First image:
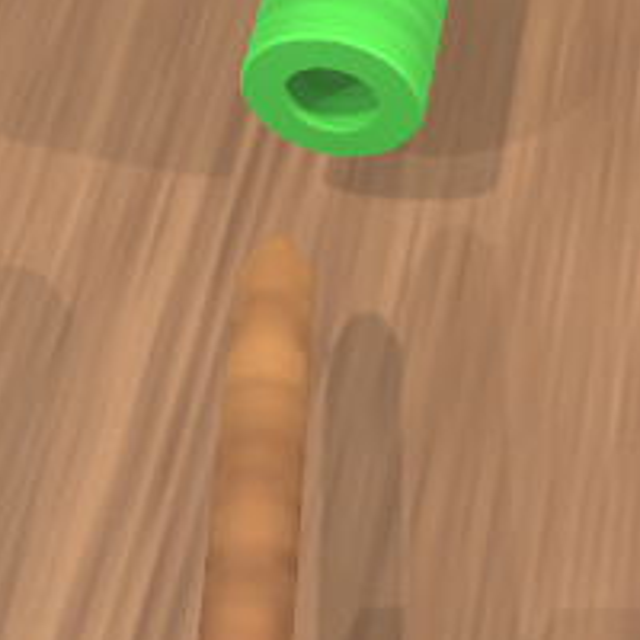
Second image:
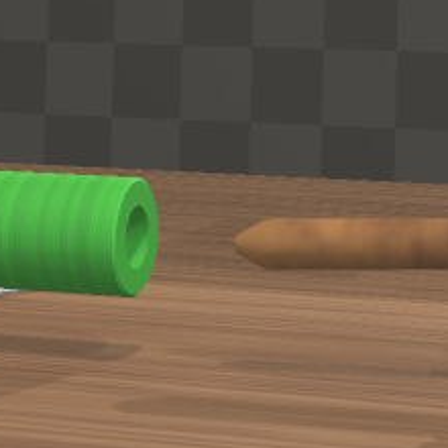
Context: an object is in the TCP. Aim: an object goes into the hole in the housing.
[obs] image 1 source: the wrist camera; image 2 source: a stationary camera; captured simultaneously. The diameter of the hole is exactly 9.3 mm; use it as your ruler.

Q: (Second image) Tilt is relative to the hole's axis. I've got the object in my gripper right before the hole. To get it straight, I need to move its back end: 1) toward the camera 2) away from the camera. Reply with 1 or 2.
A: 1
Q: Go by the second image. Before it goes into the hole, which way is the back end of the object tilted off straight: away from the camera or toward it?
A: The back end is tilted 8° away from the camera.
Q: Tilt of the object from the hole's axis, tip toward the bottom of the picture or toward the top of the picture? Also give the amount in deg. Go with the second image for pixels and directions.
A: 3 degrees down
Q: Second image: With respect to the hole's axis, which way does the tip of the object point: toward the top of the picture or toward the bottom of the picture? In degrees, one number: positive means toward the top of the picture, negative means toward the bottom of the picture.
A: -3
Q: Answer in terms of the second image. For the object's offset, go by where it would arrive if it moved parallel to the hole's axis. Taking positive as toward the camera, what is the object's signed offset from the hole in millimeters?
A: +1.6 mm
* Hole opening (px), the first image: (330, 101)
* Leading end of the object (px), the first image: (278, 241)
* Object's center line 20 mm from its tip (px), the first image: (262, 438)
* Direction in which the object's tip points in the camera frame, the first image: [0.03, -0.86, 0.51]
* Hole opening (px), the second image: (137, 237)
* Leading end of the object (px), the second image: (236, 244)
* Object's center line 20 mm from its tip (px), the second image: (372, 244)
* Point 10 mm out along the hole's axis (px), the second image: (200, 241)
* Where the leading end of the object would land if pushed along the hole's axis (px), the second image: (133, 238)
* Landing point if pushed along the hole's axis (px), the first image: (314, 99)
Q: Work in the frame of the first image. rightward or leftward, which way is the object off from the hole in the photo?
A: leftward
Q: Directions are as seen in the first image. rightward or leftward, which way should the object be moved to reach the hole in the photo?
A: rightward
